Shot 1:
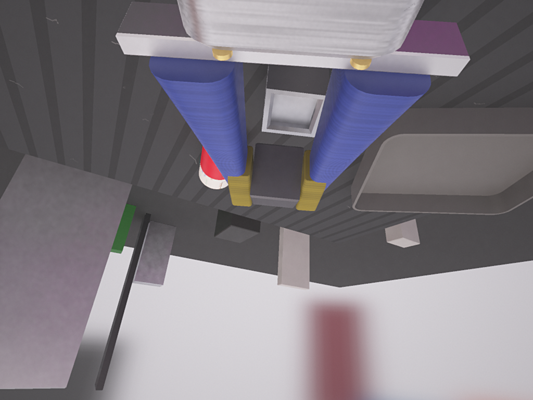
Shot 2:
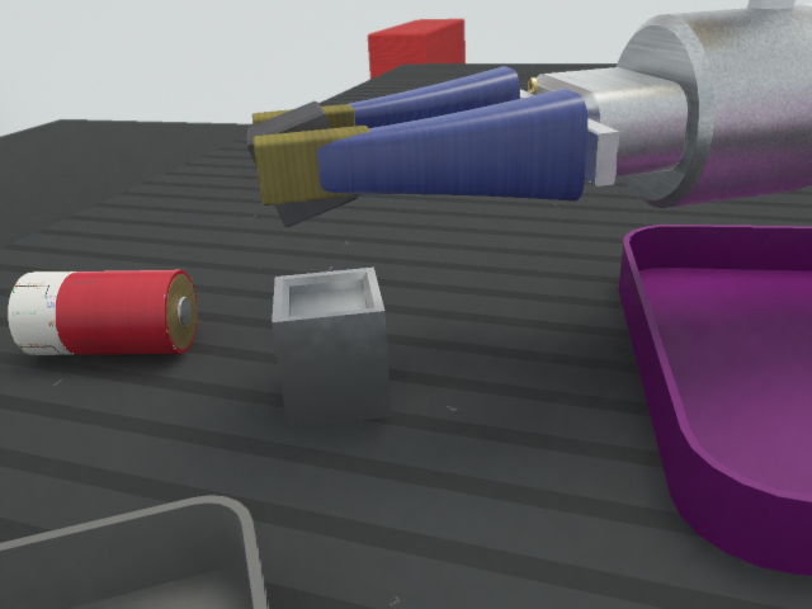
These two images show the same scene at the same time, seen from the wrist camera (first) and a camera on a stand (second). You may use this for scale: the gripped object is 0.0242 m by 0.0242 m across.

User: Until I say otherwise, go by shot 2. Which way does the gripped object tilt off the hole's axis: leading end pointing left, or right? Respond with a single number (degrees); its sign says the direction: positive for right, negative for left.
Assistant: 17.1

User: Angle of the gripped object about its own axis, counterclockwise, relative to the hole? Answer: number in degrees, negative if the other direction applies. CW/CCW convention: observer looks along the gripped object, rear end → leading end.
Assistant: 3.8

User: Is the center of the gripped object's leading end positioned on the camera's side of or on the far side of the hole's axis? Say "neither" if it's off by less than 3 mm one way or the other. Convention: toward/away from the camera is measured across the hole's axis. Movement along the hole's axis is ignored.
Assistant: Far side

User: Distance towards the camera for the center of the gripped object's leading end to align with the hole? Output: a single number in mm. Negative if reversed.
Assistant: 7
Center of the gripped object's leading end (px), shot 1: (278, 152)
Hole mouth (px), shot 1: (292, 115)
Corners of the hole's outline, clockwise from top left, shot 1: (274, 96), (319, 101), (308, 131), (269, 127)
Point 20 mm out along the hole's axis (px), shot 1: (291, 142)
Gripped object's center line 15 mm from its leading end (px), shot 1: (276, 179)
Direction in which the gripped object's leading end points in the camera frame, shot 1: [0.10, -0.98, 0.16]
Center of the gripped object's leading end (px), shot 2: (319, 203)
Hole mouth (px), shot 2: (326, 292)
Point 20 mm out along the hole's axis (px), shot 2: (320, 235)
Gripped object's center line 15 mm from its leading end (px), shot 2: (300, 159)
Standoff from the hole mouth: 28 mm
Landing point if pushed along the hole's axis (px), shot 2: (327, 283)
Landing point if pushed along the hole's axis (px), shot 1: (281, 113)

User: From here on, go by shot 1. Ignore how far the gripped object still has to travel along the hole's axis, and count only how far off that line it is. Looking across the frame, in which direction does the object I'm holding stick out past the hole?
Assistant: To the left.

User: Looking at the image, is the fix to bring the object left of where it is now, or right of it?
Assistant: The fix is to bring it right.
